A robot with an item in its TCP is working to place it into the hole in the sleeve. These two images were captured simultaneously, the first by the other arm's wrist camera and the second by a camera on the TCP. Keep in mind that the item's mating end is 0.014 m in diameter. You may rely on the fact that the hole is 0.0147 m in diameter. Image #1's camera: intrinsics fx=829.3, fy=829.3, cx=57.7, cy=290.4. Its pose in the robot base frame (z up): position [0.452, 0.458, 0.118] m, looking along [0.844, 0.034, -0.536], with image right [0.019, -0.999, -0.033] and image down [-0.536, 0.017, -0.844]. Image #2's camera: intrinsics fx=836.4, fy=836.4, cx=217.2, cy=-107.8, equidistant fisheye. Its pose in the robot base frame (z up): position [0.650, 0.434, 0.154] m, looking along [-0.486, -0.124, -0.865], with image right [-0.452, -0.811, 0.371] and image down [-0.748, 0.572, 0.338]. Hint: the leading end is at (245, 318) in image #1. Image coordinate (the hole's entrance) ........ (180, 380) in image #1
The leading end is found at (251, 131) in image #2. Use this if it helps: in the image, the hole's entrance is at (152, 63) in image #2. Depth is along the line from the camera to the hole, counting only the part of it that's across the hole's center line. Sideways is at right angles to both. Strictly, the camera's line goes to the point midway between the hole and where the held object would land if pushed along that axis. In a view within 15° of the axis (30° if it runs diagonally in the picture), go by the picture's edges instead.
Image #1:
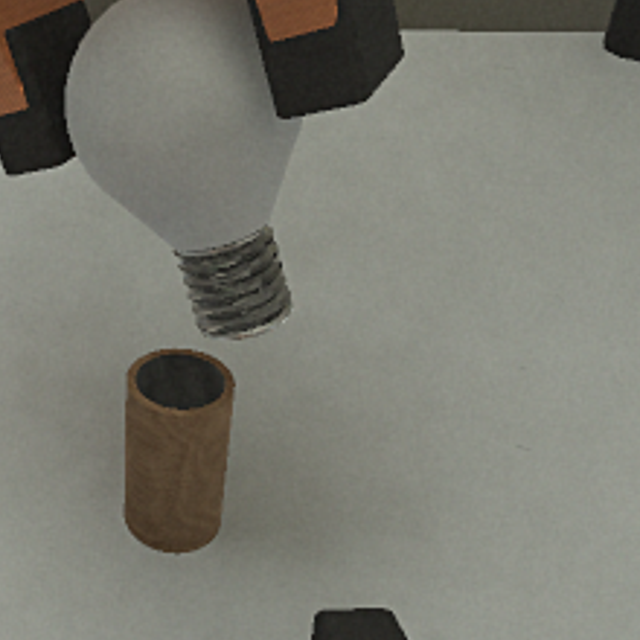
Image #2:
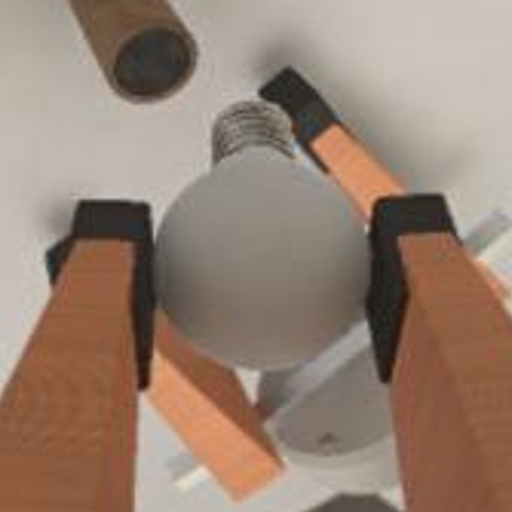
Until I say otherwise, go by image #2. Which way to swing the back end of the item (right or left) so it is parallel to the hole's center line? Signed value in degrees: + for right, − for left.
18.3
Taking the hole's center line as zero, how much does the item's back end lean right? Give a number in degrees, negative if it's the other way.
-18.3
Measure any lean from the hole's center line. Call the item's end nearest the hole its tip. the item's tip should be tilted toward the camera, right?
yes
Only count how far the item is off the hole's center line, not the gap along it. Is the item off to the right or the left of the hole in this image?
The right
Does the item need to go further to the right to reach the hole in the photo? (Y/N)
N
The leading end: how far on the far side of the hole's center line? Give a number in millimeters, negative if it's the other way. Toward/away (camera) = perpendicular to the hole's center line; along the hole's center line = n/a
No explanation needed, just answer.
9
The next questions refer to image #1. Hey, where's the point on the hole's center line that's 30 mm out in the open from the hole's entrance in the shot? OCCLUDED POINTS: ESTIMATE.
(189, 217)
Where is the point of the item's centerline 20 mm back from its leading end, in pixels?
(207, 187)
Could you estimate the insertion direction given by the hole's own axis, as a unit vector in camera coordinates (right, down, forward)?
[0.03, 0.84, 0.54]
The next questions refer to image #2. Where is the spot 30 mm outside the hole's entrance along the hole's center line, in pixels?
(213, 163)
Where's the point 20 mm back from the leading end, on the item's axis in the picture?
(257, 209)
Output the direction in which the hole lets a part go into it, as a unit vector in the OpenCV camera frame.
[-0.37, -0.34, 0.86]
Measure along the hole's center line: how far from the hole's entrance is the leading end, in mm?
19 mm
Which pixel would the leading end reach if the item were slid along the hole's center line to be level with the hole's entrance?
(210, 74)
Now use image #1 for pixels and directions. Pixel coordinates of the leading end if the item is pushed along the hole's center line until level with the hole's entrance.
(234, 420)
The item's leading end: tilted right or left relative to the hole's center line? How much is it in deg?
19.5° right
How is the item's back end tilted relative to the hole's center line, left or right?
left
